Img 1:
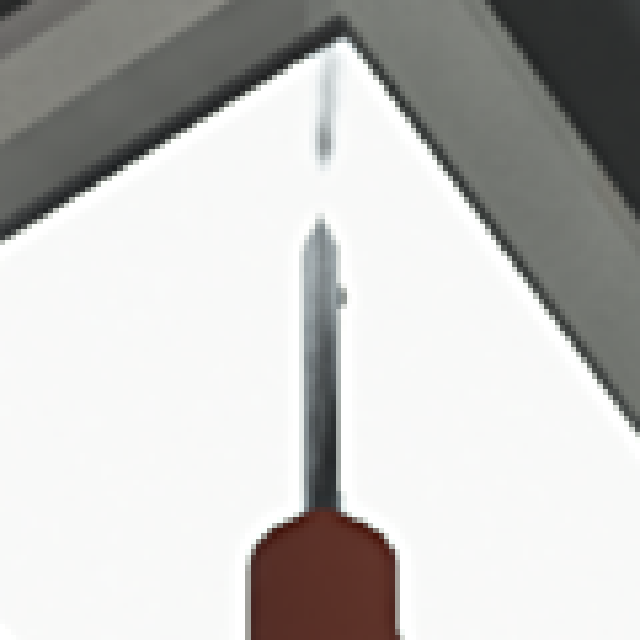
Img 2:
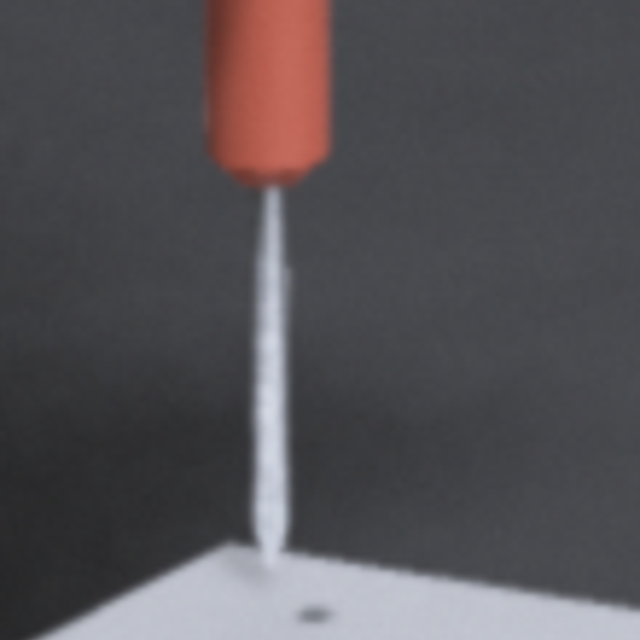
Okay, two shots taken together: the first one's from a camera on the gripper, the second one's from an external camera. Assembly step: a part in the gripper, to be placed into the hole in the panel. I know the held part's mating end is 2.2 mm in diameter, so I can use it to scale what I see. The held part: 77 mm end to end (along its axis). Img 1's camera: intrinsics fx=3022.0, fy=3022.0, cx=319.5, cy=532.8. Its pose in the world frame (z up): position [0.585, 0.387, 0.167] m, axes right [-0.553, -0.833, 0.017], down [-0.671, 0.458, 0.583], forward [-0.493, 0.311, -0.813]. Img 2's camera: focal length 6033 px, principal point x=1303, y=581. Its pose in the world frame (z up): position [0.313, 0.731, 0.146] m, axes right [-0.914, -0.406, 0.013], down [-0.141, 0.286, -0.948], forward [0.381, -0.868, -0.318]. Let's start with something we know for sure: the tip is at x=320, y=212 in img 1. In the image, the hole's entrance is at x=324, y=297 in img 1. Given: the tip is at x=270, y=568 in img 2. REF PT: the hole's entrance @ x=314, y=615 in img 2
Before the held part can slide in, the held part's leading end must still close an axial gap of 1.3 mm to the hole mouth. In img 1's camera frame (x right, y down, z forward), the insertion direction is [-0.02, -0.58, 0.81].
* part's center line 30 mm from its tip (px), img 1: x=323, y=596
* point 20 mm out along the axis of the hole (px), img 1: x=331, y=505
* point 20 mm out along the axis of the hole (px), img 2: x=301, y=304
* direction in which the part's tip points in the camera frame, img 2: [-0.06, 0.91, 0.41]
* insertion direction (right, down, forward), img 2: [-0.01, 0.95, 0.32]
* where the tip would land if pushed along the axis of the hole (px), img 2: x=271, y=588
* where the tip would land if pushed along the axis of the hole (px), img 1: x=320, y=200
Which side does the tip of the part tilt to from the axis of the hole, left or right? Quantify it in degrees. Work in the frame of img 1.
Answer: right, 1°
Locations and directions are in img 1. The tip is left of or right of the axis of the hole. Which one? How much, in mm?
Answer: 0 mm
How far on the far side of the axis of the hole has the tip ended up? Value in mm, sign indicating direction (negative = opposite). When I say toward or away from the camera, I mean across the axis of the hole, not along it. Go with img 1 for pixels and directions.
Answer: -6
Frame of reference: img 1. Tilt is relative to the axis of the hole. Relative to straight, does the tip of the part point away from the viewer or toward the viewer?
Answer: toward
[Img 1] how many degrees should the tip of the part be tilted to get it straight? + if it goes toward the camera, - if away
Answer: -6°
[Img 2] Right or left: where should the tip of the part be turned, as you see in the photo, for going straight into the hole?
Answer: right
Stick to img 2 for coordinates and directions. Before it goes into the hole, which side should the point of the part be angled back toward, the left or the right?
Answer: It should be angled back toward the right.
